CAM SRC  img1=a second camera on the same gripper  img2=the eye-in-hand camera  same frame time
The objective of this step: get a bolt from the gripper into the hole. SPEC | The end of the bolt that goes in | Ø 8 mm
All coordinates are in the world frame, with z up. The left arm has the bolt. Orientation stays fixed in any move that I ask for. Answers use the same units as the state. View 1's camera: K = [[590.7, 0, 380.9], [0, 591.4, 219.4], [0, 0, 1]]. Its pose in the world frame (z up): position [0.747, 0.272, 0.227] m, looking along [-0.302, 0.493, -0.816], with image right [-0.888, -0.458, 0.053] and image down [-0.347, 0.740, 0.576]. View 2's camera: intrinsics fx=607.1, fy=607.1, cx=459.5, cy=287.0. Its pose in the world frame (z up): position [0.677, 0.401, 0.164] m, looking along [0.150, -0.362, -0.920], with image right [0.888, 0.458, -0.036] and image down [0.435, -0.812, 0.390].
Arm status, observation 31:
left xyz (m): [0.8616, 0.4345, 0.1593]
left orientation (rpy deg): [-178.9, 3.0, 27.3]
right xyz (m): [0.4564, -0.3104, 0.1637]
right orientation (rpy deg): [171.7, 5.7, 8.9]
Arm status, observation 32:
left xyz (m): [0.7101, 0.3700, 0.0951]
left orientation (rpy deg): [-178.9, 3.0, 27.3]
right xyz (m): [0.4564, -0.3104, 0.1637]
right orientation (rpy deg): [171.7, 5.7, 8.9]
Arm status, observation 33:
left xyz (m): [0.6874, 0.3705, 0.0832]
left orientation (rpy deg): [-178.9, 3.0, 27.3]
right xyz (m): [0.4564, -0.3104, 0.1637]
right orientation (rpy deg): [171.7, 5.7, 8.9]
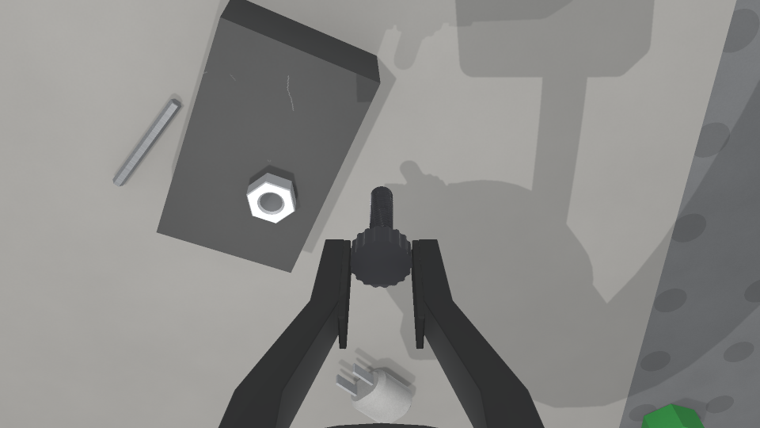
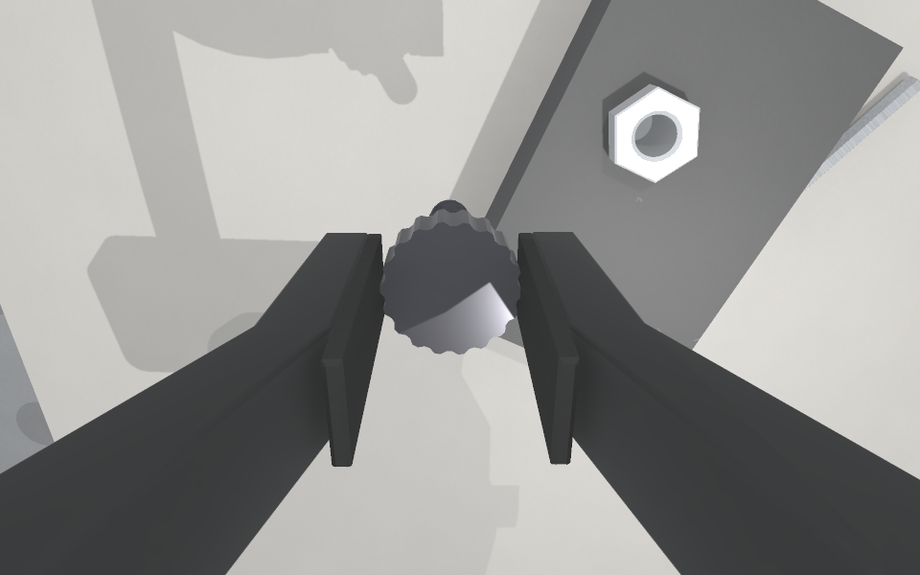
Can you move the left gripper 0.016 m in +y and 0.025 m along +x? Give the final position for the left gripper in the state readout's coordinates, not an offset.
[0.7124, 0.3865, 0.0832]
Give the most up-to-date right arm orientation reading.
[171.7, 5.7, 8.9]
